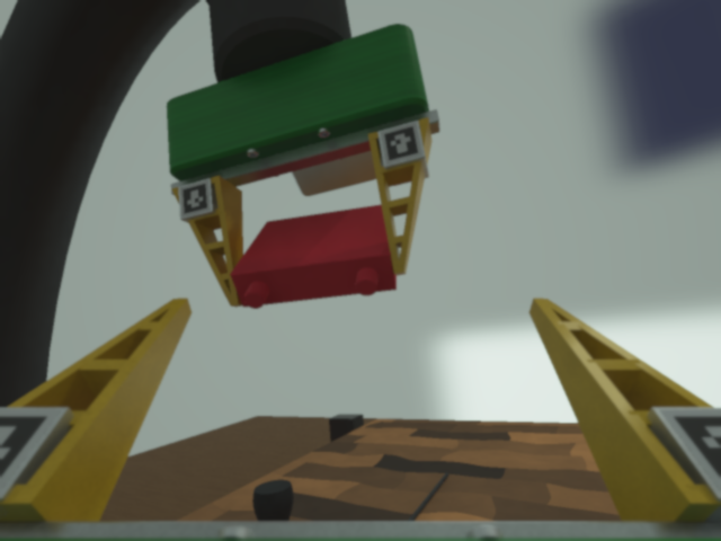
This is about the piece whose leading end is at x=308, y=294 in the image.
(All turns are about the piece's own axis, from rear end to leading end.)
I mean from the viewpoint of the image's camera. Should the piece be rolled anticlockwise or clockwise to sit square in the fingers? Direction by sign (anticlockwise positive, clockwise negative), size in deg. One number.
+5.4
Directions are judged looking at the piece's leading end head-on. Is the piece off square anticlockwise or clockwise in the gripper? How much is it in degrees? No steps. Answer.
clockwise, 5.4 deg
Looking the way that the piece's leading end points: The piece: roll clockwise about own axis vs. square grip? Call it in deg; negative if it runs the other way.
-5.4
